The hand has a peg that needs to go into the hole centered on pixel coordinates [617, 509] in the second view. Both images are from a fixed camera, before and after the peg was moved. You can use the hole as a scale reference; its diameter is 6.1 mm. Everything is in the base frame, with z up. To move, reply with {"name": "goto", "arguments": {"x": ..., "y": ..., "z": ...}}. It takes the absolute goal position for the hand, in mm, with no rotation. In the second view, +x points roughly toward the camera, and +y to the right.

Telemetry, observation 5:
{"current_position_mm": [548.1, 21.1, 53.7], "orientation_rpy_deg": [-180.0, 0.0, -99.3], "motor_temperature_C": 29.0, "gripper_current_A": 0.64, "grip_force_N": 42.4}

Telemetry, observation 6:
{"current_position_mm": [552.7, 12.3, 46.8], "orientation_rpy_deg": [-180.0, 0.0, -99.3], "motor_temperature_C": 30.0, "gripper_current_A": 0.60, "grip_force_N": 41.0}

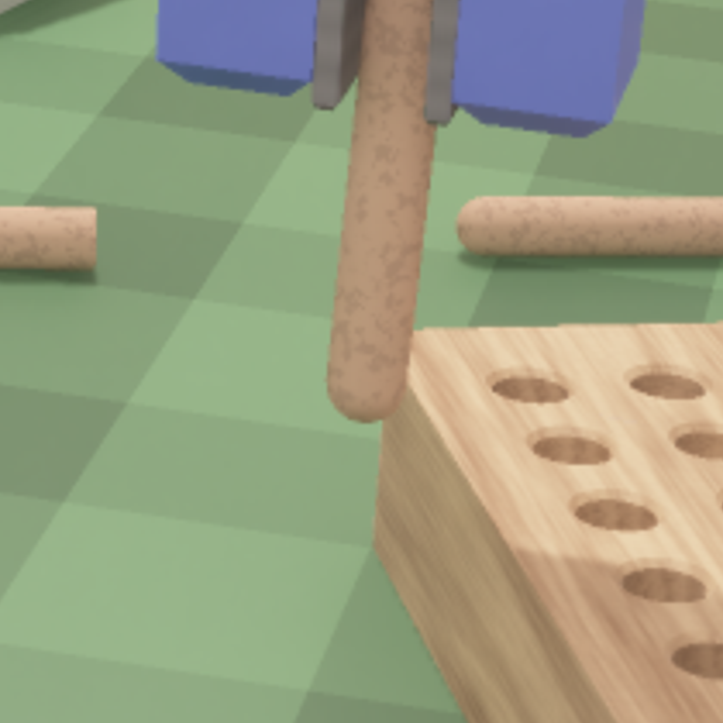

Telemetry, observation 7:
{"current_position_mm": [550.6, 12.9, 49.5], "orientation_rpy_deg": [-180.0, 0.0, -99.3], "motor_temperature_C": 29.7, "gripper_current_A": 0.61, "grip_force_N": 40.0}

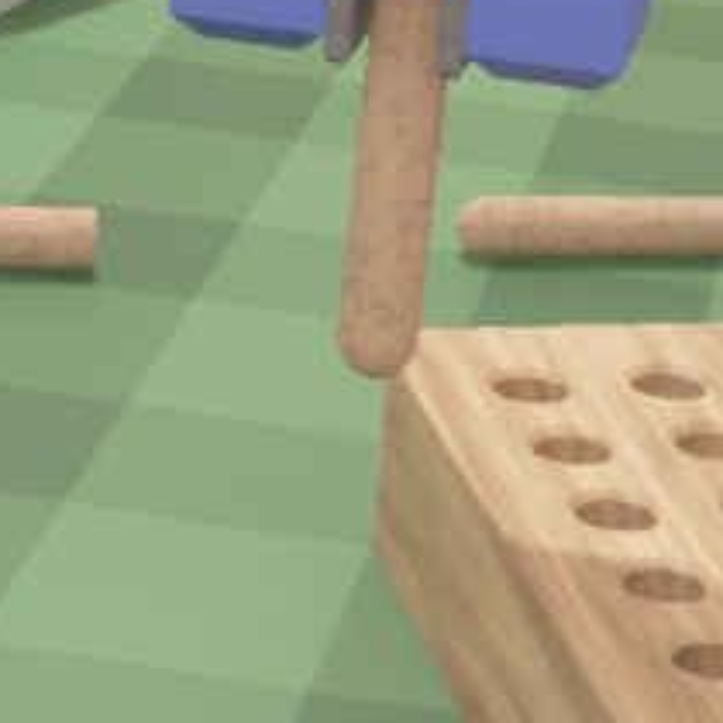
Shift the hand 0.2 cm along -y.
{"name": "goto", "arguments": {"x": 550.6, "y": 10.9, "z": 49.5}}
